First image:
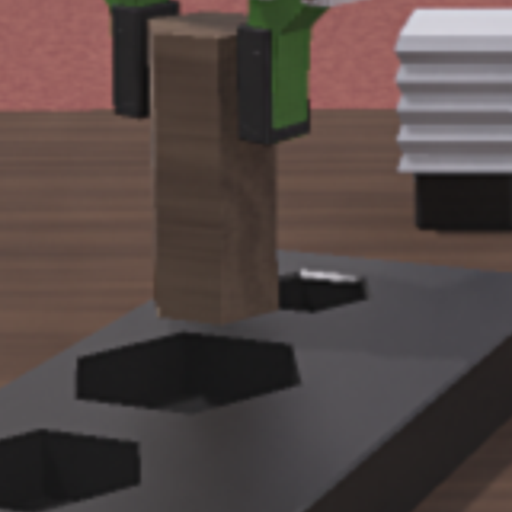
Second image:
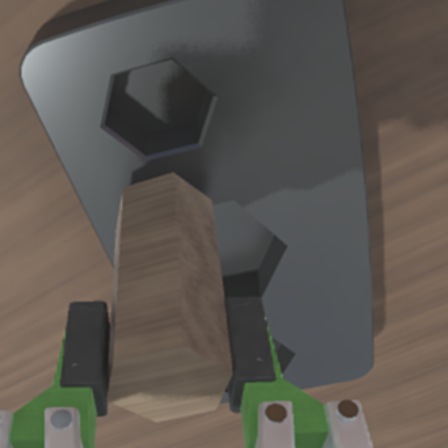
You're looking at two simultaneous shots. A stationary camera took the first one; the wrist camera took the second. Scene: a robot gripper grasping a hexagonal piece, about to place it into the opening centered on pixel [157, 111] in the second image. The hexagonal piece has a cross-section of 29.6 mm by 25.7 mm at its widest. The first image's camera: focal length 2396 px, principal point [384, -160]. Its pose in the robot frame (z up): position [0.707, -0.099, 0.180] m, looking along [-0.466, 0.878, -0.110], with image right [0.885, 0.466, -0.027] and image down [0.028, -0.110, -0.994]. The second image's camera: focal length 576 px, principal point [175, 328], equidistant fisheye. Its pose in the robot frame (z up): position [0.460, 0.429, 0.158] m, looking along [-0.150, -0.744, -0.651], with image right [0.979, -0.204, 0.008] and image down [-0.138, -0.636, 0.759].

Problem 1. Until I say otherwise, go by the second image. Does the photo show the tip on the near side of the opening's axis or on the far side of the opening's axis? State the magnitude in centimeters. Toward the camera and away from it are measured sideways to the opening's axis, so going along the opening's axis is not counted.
3.10 cm to the far side

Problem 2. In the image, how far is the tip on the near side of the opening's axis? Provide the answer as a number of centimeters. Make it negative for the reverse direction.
-3.10

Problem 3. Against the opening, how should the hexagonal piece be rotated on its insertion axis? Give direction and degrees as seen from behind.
Clockwise 3°

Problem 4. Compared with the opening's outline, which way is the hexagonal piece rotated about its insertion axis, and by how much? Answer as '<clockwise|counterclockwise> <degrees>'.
counterclockwise 3

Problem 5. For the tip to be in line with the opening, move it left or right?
Left

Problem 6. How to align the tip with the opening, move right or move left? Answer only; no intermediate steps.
Left

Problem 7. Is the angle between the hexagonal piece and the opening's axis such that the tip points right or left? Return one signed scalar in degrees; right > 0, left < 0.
-1

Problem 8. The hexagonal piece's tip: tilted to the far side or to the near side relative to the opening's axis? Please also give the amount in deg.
0 degrees
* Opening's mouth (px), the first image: [307, 291]
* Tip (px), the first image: [215, 303]
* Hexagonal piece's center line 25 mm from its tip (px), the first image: [213, 190]
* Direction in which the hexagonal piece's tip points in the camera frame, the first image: [0.00, 0.99, 0.12]
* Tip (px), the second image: [163, 213]
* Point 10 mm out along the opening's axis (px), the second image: [157, 129]
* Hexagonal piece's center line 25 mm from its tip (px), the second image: [164, 272]
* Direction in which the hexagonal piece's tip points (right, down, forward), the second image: [-0.03, -0.75, 0.66]
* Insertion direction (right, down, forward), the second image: [-0.01, -0.76, 0.65]
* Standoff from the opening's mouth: 0.53 cm
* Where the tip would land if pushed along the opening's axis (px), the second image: [163, 203]
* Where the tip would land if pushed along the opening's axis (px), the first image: [215, 327]

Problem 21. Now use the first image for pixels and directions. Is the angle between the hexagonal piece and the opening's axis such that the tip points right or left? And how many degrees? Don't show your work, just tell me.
1 degree left
